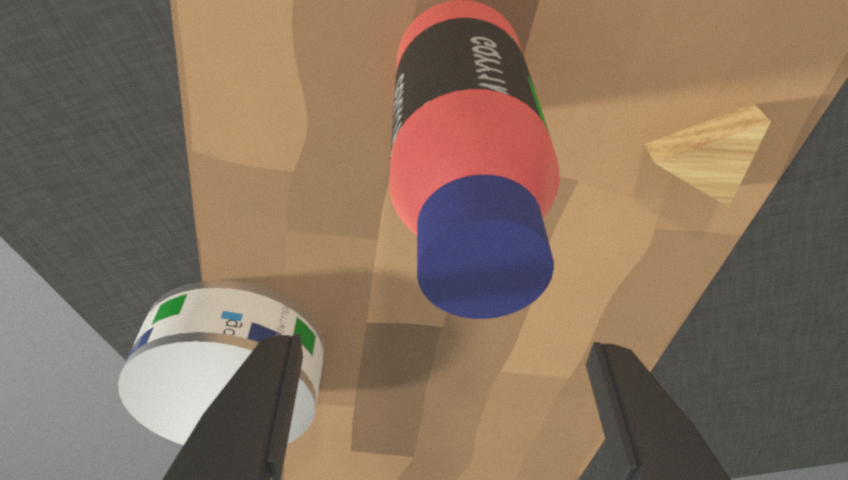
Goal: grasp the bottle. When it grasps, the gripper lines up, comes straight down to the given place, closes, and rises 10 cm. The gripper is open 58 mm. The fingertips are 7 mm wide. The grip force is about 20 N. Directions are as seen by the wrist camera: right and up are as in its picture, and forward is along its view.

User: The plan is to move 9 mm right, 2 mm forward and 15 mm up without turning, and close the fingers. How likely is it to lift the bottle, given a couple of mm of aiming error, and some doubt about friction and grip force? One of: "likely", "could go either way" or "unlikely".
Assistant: could go either way

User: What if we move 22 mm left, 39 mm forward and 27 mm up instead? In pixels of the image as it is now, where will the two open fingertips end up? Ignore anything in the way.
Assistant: (249, 218) and (466, 225)

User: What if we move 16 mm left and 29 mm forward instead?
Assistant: (259, 324) and (492, 330)

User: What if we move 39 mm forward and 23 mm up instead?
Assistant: (332, 233) and (548, 240)

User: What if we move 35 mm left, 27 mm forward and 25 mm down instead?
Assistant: (183, 426) and (419, 431)

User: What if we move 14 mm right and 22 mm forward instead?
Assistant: (382, 328) and (623, 334)
